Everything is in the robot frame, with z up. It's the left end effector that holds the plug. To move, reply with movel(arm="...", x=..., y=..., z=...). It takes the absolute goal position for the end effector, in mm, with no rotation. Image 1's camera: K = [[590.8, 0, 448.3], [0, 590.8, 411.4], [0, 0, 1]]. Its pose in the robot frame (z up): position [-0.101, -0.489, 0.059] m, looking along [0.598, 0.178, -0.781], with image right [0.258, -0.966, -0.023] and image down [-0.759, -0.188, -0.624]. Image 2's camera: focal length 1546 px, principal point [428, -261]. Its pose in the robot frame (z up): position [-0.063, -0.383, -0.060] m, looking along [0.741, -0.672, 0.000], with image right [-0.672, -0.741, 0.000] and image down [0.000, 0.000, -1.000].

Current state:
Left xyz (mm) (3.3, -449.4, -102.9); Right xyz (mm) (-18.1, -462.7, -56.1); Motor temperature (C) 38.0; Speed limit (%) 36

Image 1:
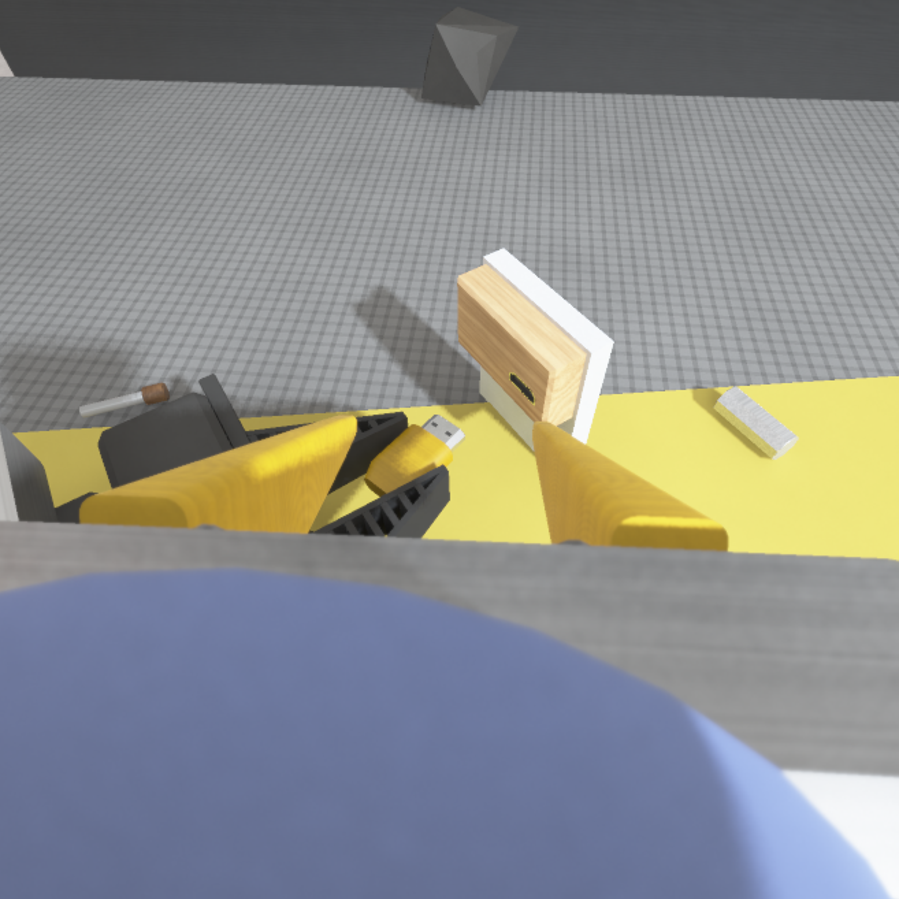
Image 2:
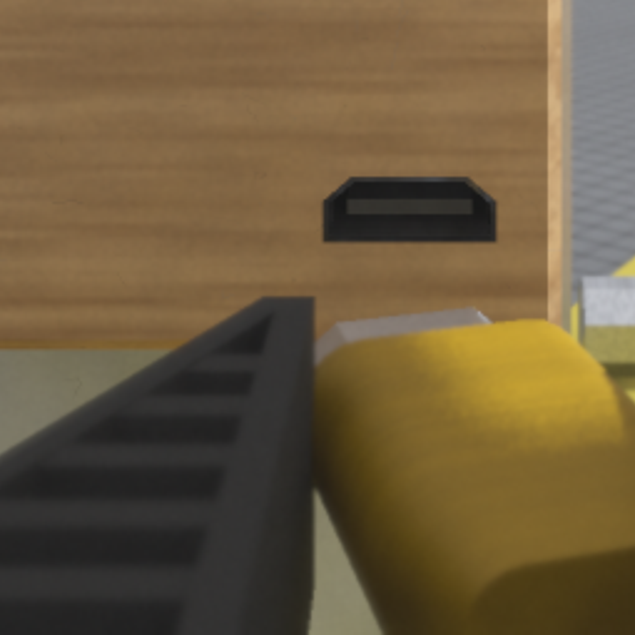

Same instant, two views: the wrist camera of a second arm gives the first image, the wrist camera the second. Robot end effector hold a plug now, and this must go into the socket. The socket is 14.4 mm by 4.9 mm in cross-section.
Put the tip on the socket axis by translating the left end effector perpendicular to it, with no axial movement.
movel(arm="left", x=3.3, y=-449.4, z=-102.9)

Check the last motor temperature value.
38.0 C
